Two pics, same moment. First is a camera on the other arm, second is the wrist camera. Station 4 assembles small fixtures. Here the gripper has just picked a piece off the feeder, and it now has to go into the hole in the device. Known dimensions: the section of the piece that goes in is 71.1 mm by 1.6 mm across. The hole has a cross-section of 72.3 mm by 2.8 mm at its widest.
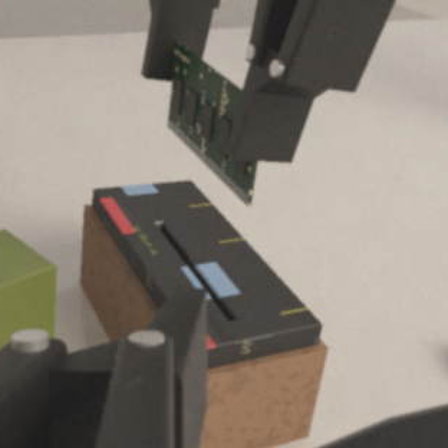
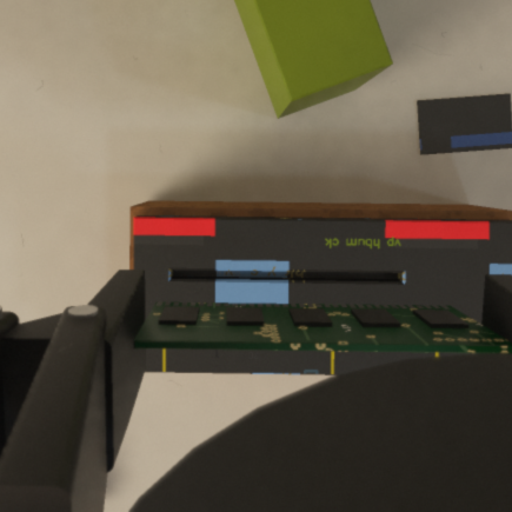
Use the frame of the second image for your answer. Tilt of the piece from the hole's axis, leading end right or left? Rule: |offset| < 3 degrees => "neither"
neither
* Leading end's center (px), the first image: (205,163)
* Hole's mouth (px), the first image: (192,266)
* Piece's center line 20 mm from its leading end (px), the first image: (211,112)
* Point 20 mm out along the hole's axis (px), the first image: (198,221)
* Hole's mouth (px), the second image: (286,276)
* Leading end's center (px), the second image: (302,306)
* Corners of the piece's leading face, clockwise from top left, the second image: (162,301), (444,305), (444,311), (162,308)
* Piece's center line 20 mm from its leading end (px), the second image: (313,327)
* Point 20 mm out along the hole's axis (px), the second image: (292,287)
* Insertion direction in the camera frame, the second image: [0.01, -0.02, 1.00]
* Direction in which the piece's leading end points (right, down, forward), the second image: [0.00, -0.02, 1.00]
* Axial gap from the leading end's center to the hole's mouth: 44.4 mm
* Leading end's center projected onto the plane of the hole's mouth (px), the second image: (288,276)
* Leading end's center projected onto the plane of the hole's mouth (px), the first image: (192,265)
